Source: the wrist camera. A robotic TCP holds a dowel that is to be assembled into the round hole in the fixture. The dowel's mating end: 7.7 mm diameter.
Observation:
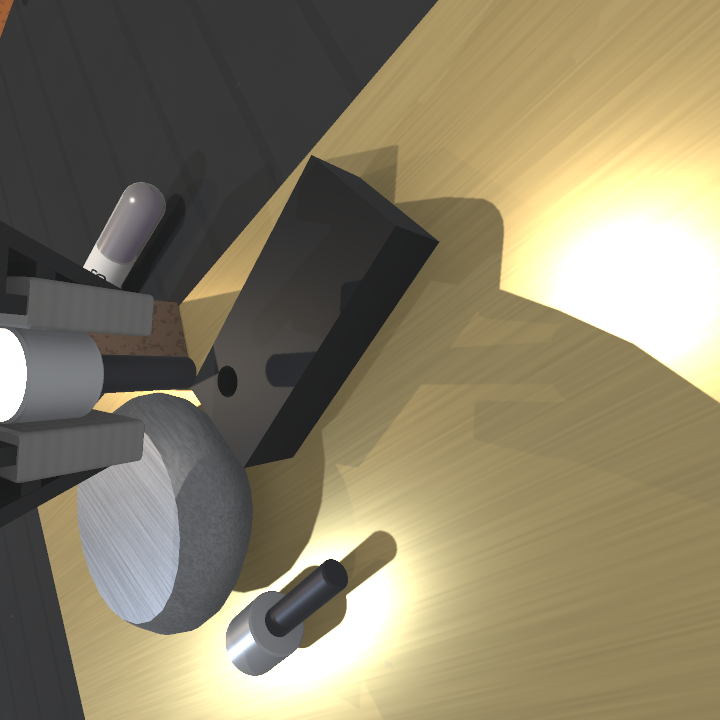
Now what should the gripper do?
Tilt the dowel's back end 9° to the far side, pivoting on its tip. Shift the dowel 2.5 mm toward the bottom of the picture and 0.9 mm to the far side. Then slide it straight in.
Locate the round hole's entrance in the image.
x=227, y=381
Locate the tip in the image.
x=186, y=372
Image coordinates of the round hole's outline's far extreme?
x=217, y=381
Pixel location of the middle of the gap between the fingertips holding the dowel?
x=117, y=373
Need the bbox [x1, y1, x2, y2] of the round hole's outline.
[217, 365, 237, 397]
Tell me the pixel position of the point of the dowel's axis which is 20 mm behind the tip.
x=109, y=373
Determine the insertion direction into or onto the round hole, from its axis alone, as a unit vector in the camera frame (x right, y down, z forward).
[0.61, 0.00, 0.79]
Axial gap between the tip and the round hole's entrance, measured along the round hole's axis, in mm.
12.4 mm
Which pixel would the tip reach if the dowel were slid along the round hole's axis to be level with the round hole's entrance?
x=229, y=371
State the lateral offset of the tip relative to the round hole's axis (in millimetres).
2.6 mm
